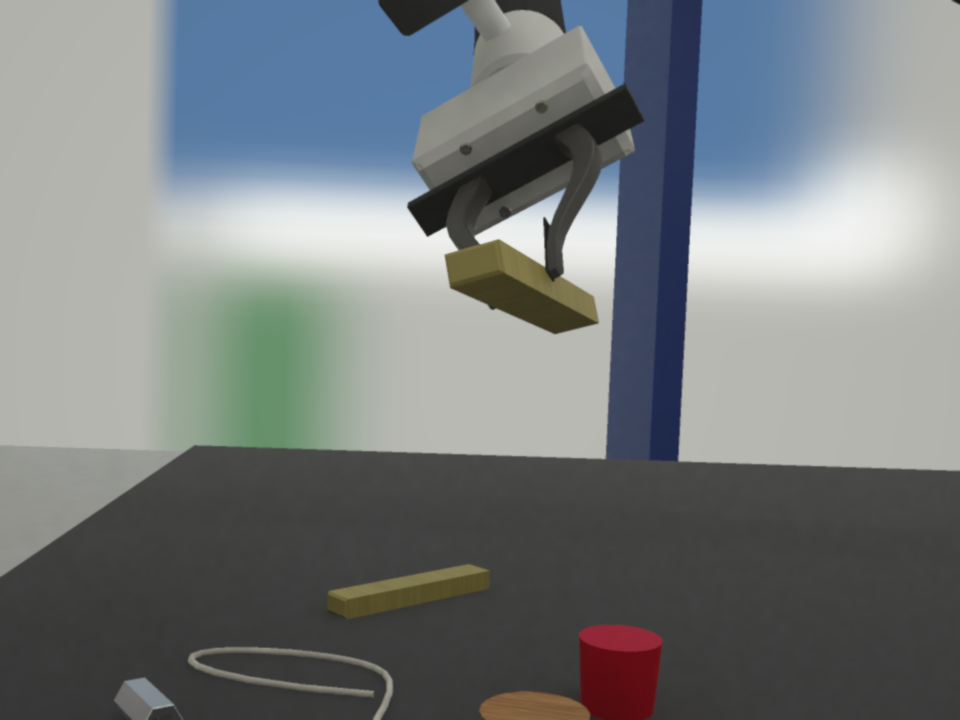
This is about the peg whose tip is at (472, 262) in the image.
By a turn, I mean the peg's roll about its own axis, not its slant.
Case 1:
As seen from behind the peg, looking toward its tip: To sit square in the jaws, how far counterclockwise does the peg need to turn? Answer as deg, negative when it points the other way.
-12
